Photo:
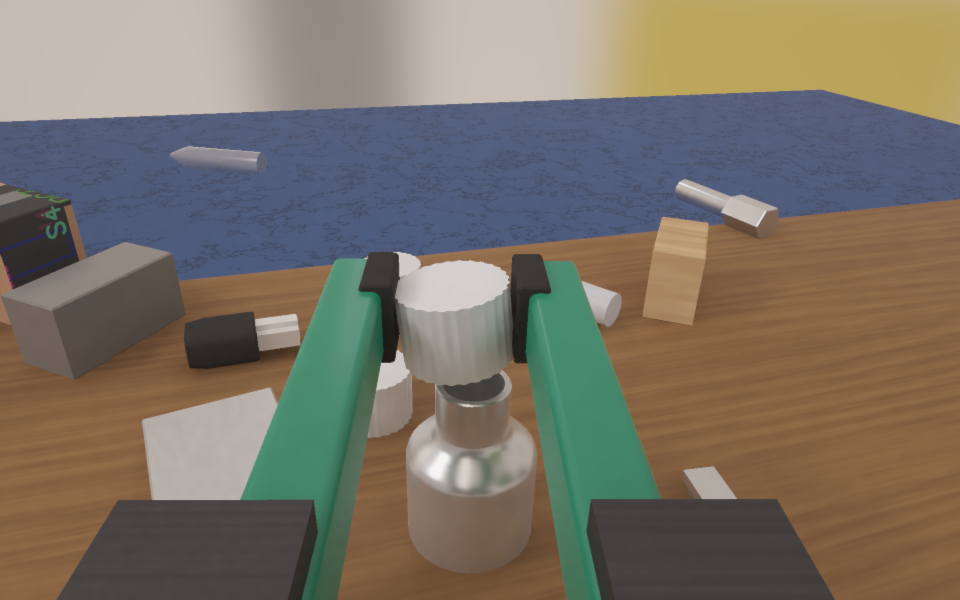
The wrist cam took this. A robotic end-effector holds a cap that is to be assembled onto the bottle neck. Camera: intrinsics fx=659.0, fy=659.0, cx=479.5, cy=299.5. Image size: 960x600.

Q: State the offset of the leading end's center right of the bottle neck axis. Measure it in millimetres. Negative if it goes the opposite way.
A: -3.3
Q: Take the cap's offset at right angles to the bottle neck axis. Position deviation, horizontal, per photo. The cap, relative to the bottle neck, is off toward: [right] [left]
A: Left
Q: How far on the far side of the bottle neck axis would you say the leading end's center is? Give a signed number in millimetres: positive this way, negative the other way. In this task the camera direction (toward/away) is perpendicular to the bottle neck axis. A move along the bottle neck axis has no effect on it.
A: 0.0
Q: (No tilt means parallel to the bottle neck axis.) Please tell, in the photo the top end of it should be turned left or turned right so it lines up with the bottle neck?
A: right
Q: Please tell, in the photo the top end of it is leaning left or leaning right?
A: left
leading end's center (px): (459, 354)
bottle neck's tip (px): (473, 382)
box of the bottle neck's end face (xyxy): [435, 361, 511, 405]
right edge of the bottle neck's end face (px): (511, 383)
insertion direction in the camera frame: [-0.03, 0.88, 0.47]
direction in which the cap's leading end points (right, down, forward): [0.09, 0.89, 0.45]
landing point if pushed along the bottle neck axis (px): (459, 382)
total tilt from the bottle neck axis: 6.8°
